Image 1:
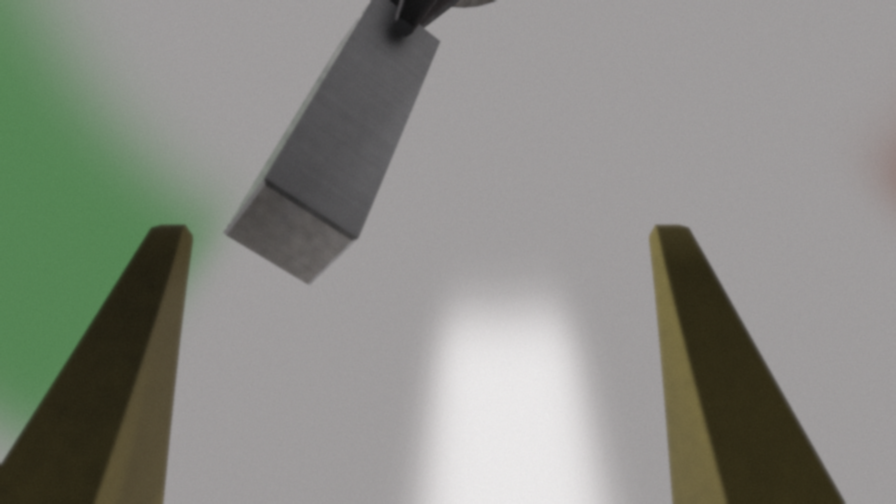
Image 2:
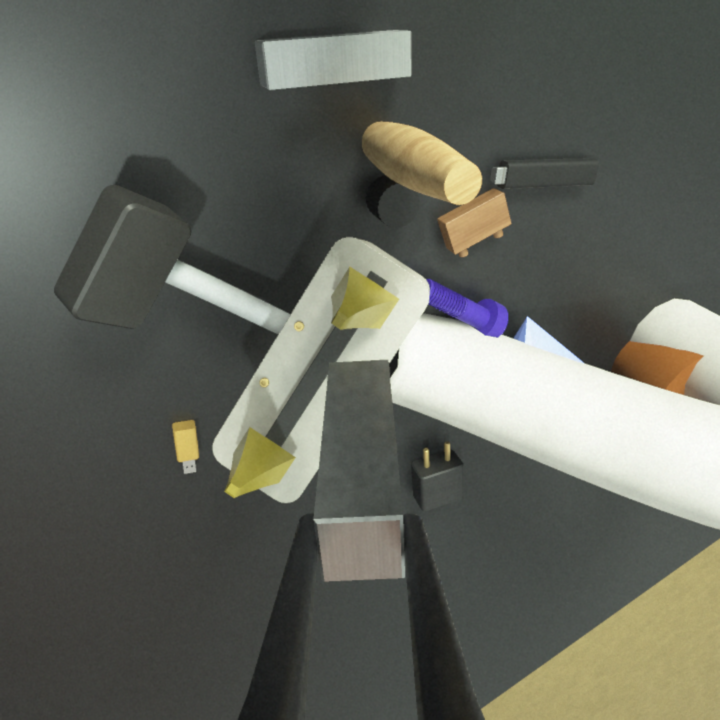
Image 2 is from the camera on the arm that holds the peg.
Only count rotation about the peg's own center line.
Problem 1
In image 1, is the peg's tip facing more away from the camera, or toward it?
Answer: Toward
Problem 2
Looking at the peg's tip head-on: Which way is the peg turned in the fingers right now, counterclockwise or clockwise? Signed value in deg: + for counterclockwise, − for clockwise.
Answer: -4
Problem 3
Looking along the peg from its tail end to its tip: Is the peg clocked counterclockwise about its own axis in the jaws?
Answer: Yes
